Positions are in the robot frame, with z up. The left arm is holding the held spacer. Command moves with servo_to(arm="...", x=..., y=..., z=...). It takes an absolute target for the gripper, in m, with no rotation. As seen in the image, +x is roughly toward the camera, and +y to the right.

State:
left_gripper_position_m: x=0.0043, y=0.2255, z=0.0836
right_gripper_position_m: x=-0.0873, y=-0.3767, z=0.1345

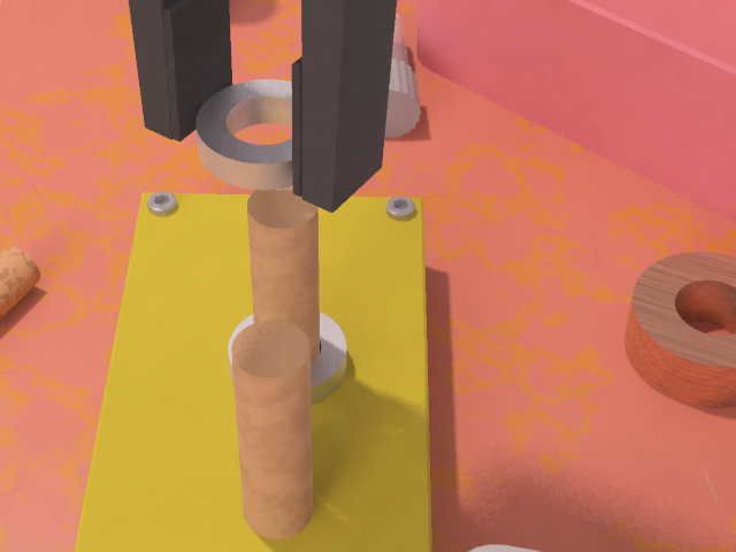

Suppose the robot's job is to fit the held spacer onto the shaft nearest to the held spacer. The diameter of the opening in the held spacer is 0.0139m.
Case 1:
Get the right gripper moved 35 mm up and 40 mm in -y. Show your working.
Now at x=-0.0873, y=-0.3767, z=0.1345
Move by x=0.0000, y=-0.0400, z=0.0350
x: -0.0873 + 0.0000 = -0.0873
y: -0.3767 - 0.0400 = -0.4167
z: 0.1345 + 0.0350 = 0.1695
So: servo_to(arm="right", x=-0.0873, y=-0.4167, z=0.1695)
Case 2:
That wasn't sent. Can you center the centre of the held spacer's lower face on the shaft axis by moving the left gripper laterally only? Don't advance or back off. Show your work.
Now at x=0.0043, y=0.2255, z=0.0836
Move by x=-0.0032, y=0.0021, z=0.0000
x: 0.0043 - 0.0032 = 0.0011
y: 0.2255 + 0.0021 = 0.2276
z: 0.0836 + 0.0000 = 0.0836
So: servo_to(arm="left", x=0.0011, y=0.2276, z=0.0836)
